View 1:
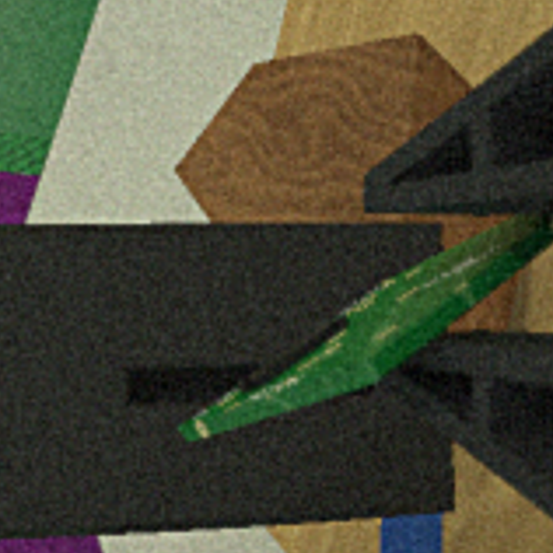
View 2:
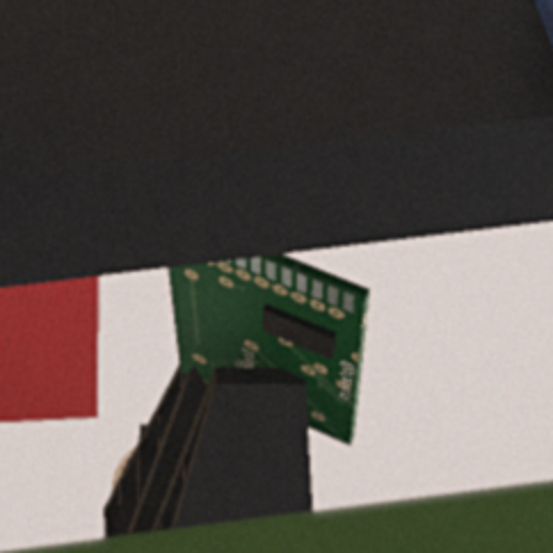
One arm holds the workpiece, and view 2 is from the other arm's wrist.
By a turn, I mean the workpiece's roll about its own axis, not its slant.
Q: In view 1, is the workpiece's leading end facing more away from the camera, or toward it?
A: away

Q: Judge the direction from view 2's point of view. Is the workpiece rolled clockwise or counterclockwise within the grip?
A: clockwise

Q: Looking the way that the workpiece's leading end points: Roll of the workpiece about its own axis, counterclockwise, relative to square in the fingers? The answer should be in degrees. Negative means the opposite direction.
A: 31

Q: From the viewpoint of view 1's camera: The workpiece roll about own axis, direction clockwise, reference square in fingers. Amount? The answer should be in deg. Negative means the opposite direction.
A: -31

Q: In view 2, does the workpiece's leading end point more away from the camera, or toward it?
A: toward

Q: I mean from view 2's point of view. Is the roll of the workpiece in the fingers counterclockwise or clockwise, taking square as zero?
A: clockwise
